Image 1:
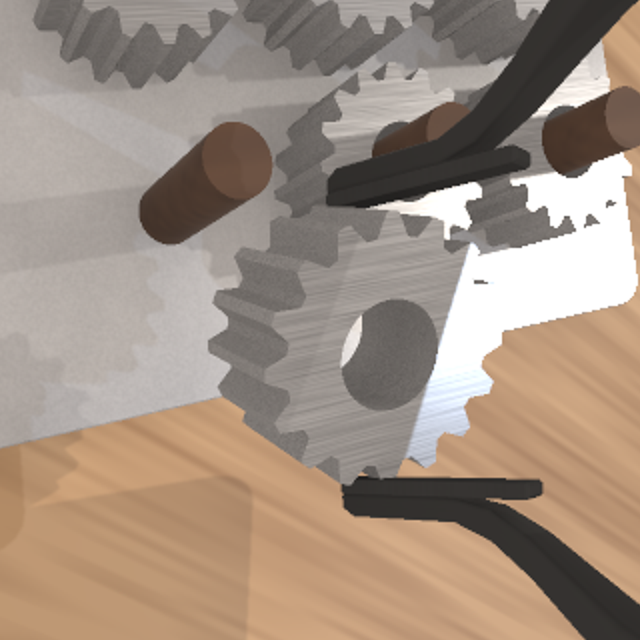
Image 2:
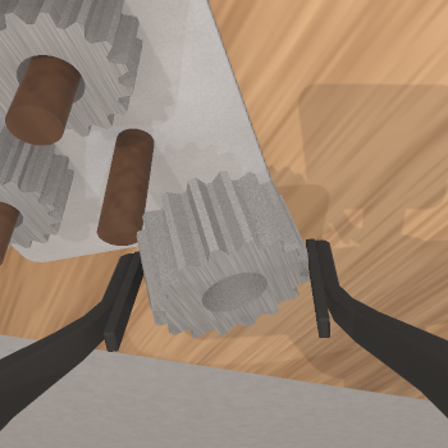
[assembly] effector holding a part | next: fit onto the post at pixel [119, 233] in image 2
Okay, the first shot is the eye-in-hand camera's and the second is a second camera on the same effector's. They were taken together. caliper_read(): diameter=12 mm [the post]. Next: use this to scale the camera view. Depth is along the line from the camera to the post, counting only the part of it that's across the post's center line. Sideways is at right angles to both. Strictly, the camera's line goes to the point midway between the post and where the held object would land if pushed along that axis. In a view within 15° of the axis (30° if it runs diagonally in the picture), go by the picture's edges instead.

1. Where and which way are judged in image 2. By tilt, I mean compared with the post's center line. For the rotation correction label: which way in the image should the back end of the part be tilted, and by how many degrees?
Left, 16°

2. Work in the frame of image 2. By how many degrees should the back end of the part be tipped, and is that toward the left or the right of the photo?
16°, toward the left.

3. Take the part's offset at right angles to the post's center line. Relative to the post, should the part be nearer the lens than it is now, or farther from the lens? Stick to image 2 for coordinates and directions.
Farther

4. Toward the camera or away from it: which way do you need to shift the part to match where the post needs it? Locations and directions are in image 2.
Away

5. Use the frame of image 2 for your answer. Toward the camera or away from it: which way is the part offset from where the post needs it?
Toward

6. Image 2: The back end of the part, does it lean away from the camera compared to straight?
No

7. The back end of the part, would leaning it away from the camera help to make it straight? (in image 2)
Yes

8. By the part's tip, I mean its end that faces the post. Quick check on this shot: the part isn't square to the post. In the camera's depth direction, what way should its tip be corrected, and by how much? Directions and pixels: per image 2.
Toward the camera, 4°

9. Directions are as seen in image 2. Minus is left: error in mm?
23.7 mm
